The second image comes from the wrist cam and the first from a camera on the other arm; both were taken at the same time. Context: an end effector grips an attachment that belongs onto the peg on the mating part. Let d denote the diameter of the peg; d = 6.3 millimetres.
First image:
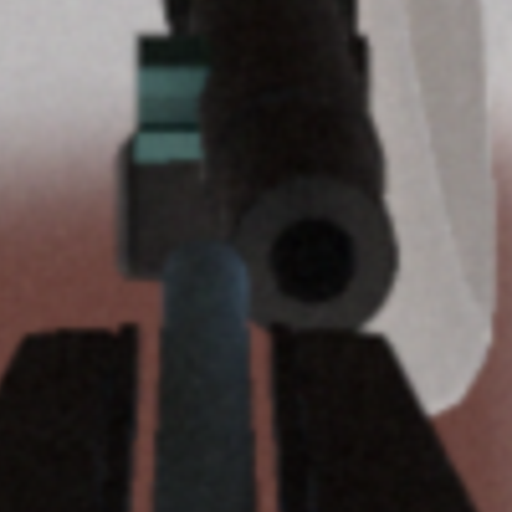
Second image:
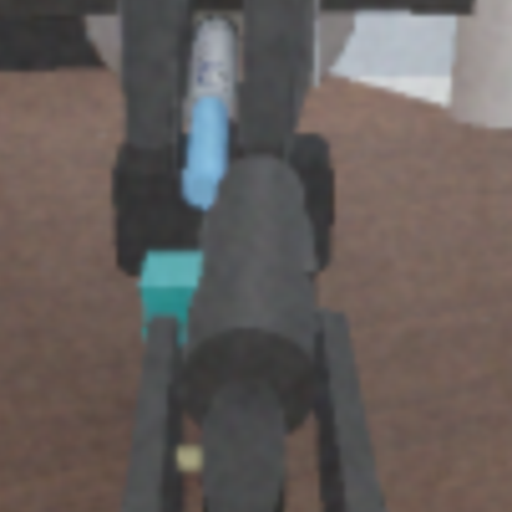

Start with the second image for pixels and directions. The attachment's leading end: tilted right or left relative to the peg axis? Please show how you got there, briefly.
Leading end at (259, 196)
50 mm back along its center line: (248, 384)
If it were straight, that would be at (267, 375)
The difference has a component of 18.7 px left
At about 8.91 px/mm, that's 18.7 / 8.91 = 2.1 mm
Its back end leans asin(2.1 / 50) = 2° that way, so its leading end points right
So: Right
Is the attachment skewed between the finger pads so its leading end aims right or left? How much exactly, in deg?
Right, 2°
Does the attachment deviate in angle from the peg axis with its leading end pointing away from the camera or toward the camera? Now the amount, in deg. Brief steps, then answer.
If it were straight, the attachment would be seen about 23° from end-on
It's seen about 25° from end-on
Its back end leans 25 - 23 = 2° away from the camera, so its leading end points toward the camera
So: Toward, 2°
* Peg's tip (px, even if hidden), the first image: (204, 275)
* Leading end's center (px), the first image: (313, 260)
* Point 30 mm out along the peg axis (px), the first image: (204, 113)
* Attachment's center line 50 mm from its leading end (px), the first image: (262, 18)
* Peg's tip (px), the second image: (204, 191)
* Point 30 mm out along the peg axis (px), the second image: (198, 283)
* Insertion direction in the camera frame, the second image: [-0.13, -0.46, 0.88]
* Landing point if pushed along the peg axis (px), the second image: (259, 188)
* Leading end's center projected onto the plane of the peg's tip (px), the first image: (315, 280)
